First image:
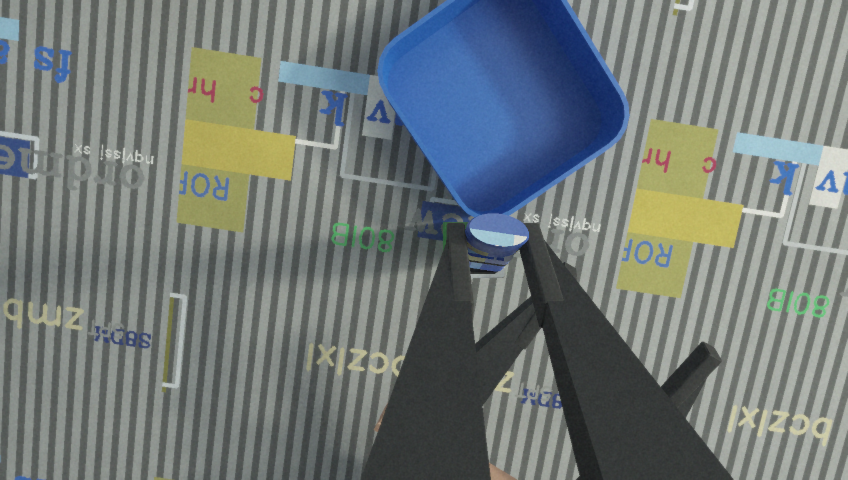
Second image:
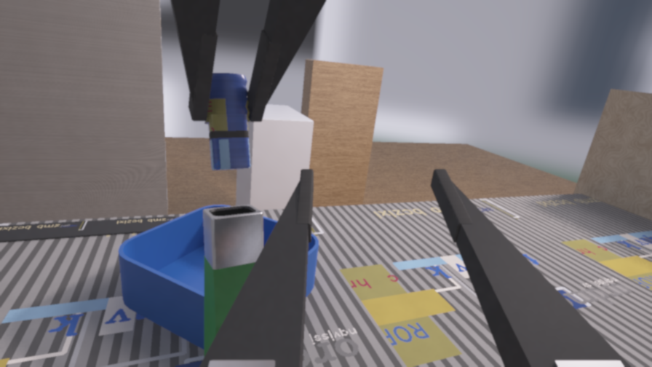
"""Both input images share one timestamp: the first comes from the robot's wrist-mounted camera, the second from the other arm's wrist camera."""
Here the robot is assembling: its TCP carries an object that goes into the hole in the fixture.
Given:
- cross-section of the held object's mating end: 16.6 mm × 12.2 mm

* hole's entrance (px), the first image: (478, 256)
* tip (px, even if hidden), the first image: (483, 254)
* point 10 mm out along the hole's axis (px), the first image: (480, 255)
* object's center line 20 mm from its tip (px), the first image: (489, 244)
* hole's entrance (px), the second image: (232, 210)
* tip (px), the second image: (231, 169)
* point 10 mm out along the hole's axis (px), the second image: (231, 189)
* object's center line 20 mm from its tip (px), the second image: (227, 125)
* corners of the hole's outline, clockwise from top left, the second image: (209, 209), (246, 205), (256, 211), (216, 216)
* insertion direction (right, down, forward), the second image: [-0.01, 0.99, 0.17]
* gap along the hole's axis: 19.3 mm
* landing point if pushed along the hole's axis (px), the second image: (232, 210)
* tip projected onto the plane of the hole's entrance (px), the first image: (478, 255)
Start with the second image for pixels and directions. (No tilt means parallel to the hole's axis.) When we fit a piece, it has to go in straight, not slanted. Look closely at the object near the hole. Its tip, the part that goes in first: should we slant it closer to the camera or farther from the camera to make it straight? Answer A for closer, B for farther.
B
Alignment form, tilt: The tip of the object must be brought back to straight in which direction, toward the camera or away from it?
The tip must be brought back 9° away from the camera.
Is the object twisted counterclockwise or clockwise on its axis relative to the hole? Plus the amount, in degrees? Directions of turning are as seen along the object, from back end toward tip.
9 degrees clockwise
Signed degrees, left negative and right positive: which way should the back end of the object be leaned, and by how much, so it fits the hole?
+2°
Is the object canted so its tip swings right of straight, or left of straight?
Right
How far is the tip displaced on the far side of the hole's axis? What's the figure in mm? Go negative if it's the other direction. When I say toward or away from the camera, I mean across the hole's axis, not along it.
0.1
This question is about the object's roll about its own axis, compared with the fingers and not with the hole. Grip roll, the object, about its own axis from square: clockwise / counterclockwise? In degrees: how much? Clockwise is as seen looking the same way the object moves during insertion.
9 degrees clockwise
